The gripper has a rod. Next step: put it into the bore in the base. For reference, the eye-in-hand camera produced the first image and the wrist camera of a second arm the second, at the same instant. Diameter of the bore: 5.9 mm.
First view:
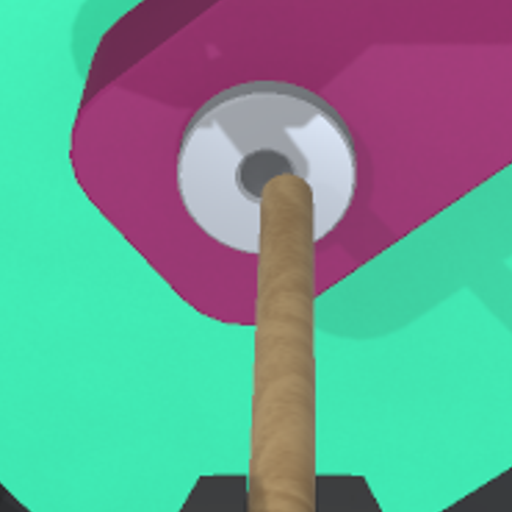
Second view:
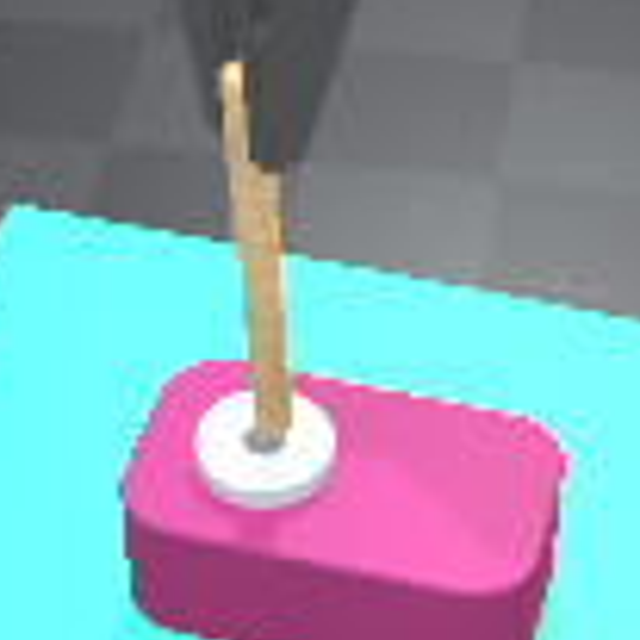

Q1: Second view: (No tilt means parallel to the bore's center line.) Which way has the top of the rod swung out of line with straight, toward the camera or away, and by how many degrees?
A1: Toward the camera, 2°
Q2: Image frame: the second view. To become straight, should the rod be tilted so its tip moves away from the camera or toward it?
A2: It should be tilted so its tip moves toward the camera.
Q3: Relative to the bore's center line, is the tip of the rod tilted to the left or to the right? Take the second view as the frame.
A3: Right
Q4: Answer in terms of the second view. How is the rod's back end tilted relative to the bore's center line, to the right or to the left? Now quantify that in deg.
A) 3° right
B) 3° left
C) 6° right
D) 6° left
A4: B
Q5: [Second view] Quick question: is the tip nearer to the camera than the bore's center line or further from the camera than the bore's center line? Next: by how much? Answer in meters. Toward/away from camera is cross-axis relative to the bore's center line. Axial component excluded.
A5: Nearer, 0.0019 m
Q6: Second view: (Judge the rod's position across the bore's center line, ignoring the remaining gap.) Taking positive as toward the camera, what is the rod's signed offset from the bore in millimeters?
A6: +1.9 mm
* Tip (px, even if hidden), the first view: (287, 194)
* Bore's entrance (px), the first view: (266, 177)
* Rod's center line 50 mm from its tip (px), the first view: (282, 492)
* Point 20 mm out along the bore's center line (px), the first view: (262, 265)
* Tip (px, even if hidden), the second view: (274, 426)
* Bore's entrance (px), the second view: (264, 438)
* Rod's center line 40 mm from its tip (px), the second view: (255, 216)
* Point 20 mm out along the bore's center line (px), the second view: (261, 336)
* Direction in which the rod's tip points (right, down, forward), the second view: [-0.02, 0.66, 0.75]
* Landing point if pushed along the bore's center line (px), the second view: (274, 447)
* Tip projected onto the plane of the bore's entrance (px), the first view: (287, 176)
